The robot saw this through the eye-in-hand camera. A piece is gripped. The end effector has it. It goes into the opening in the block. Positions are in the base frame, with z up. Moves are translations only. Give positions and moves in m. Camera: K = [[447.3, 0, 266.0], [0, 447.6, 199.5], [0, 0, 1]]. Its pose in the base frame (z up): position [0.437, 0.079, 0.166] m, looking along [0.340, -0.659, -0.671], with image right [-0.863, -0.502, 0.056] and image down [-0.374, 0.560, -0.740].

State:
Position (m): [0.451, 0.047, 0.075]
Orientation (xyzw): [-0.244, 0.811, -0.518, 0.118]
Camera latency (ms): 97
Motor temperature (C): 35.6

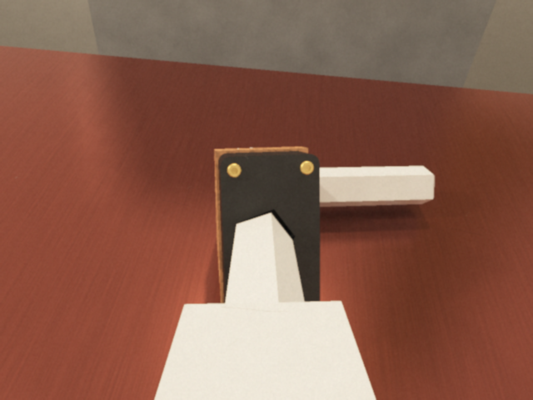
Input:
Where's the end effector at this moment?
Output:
[0.451, 0.047, 0.075]
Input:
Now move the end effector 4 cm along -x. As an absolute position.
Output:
[0.411, 0.047, 0.075]
